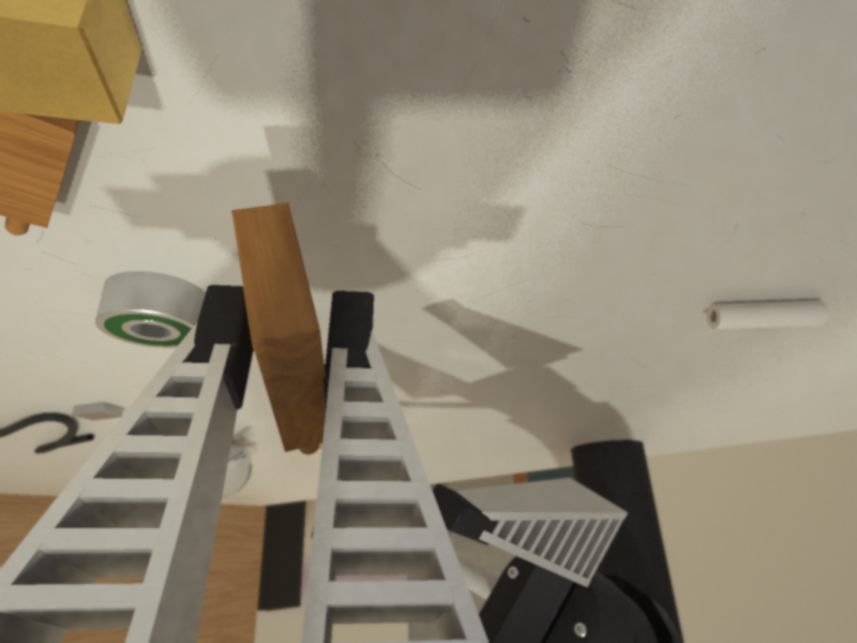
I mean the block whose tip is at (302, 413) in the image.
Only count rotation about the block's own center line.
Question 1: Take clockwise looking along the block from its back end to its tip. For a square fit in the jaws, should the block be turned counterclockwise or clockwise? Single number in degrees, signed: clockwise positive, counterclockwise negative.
16
